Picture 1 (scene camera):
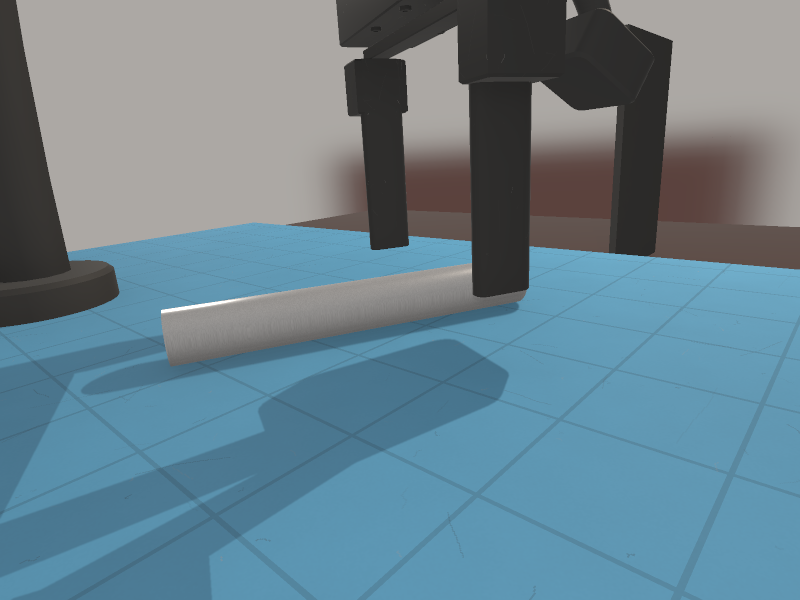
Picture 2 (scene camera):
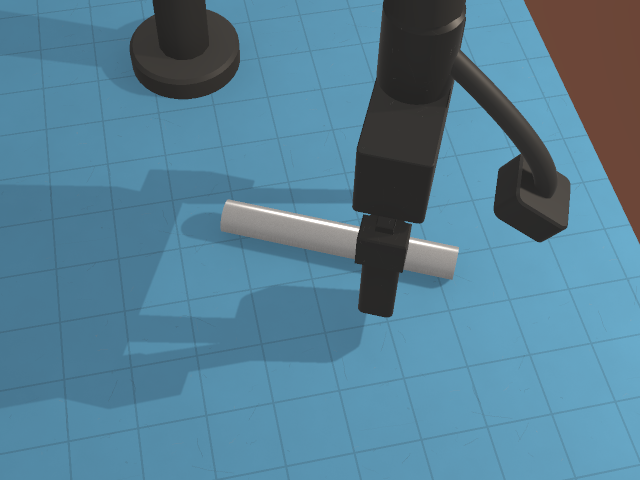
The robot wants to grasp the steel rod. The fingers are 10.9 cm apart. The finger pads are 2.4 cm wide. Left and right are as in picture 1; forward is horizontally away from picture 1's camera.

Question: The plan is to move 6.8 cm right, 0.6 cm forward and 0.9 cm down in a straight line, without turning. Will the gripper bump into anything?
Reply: No.
